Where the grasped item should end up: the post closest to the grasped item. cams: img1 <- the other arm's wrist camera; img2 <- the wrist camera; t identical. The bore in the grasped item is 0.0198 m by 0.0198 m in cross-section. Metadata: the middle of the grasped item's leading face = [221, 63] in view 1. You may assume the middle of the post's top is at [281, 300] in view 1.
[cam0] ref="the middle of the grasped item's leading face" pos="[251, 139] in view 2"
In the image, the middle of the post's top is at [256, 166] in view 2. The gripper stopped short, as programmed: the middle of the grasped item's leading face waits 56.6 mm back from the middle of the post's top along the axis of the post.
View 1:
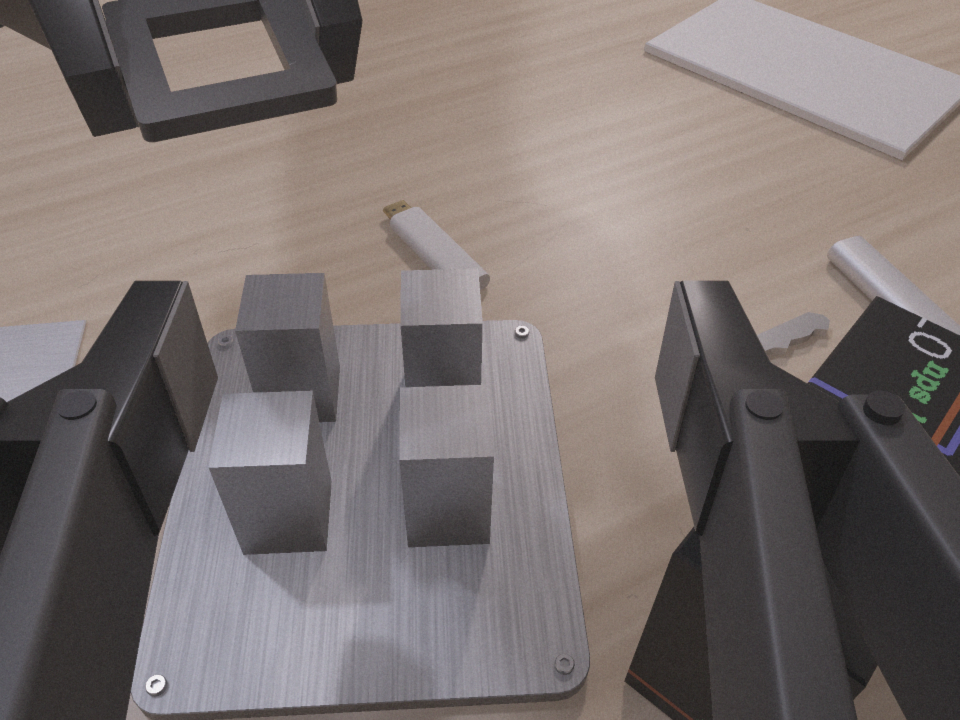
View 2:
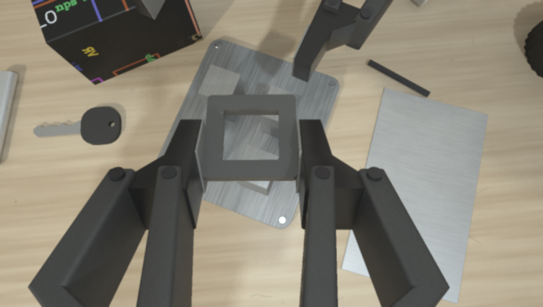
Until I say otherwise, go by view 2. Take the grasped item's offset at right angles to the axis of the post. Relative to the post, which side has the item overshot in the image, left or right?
Right
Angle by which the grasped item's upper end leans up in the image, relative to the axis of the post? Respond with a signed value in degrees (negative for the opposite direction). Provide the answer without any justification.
10
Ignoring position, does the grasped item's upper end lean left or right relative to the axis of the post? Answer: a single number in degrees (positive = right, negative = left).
0
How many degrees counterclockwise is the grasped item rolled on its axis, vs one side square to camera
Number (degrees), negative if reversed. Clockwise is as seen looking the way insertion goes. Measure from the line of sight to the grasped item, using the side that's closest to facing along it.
-10
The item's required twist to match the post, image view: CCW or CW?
CW
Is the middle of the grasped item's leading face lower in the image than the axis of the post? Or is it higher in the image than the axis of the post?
lower
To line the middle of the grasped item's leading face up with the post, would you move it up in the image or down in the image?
up
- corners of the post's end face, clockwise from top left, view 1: [245, 274], [324, 272], [318, 328], [234, 330]
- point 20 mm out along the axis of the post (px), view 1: [265, 230]
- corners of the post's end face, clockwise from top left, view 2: [246, 144], [279, 156], [266, 188], [233, 176]
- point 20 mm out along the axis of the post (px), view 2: [254, 157]
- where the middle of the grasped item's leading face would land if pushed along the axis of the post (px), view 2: [258, 168]
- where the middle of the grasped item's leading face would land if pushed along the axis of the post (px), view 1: [275, 298]
